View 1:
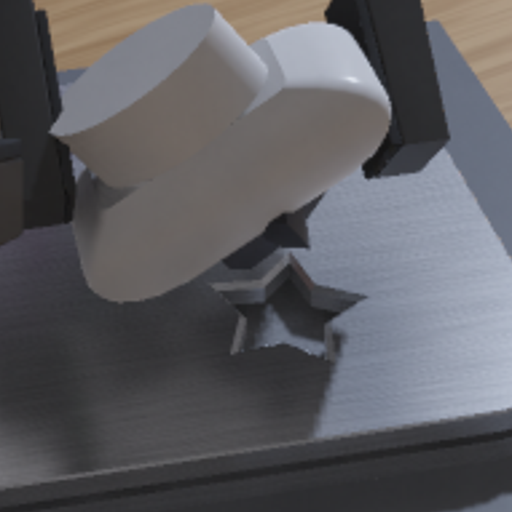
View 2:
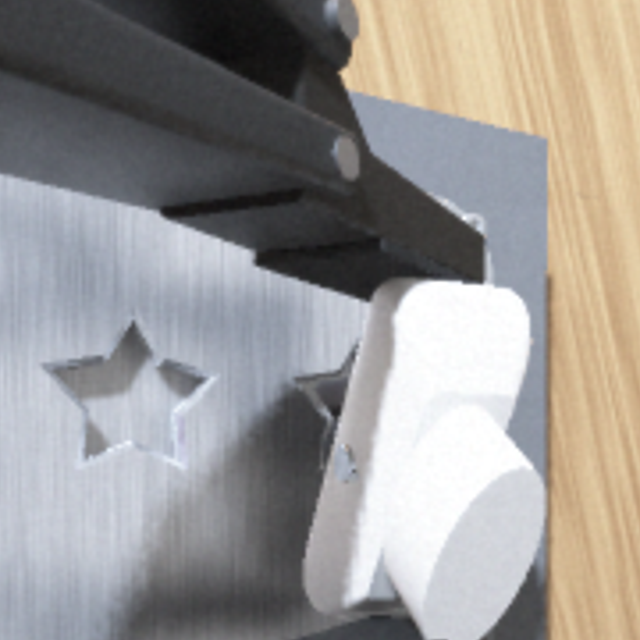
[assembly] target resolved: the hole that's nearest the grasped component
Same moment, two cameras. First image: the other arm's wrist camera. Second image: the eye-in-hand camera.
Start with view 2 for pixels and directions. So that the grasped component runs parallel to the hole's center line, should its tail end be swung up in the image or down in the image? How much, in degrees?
34° up
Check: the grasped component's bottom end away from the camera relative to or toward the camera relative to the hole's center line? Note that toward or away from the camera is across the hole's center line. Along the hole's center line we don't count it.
toward
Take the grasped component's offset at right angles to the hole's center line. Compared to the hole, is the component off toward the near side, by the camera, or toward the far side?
Toward the near side, 6 mm.
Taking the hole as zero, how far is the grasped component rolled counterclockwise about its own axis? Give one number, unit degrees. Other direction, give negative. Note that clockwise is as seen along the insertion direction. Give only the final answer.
0
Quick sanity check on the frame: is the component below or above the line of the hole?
Above
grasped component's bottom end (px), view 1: (280, 221)
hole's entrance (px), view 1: (286, 308)
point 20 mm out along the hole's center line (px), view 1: (288, 221)
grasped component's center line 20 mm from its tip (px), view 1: (215, 156)
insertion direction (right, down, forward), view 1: [0.08, 0.83, 0.55]
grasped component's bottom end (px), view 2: (368, 399)
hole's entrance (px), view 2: (363, 406)
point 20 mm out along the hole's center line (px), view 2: (412, 400)
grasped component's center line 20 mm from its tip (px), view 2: (414, 466)
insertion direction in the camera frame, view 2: [-0.53, 0.00, 0.85]
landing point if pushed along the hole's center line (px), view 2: (334, 404)
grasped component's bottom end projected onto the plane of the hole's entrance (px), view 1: (278, 285)
